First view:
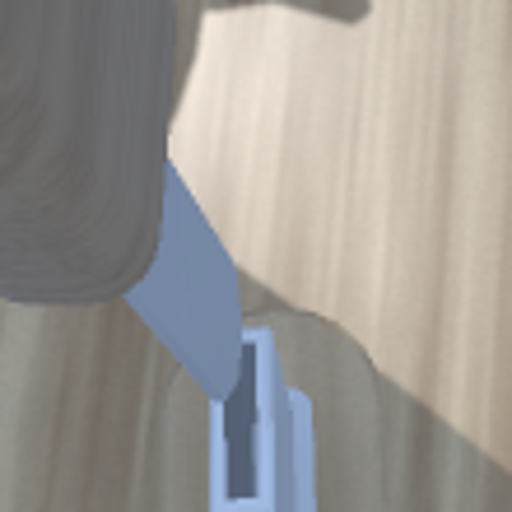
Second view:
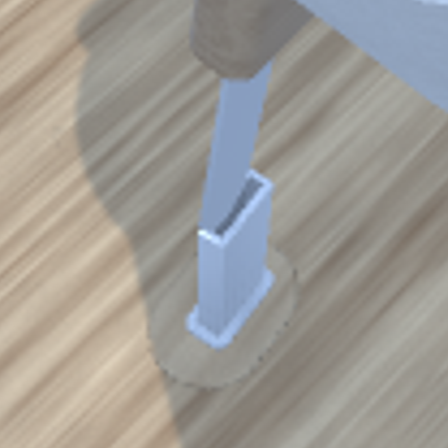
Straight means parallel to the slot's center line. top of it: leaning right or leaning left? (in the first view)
left
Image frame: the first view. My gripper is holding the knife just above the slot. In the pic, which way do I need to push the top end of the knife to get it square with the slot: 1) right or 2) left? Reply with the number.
1
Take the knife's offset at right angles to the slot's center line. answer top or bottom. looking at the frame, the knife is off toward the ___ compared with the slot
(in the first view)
top
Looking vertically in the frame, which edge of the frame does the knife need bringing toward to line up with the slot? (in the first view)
The bottom edge
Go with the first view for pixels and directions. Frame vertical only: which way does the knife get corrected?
Toward the bottom
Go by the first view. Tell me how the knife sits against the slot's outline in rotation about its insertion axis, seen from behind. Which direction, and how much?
Clockwise, 4.8 degrees
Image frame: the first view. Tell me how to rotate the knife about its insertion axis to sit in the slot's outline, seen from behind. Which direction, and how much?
Counterclockwise, 4.8 degrees
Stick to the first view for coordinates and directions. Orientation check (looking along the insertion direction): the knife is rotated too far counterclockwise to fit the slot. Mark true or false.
False
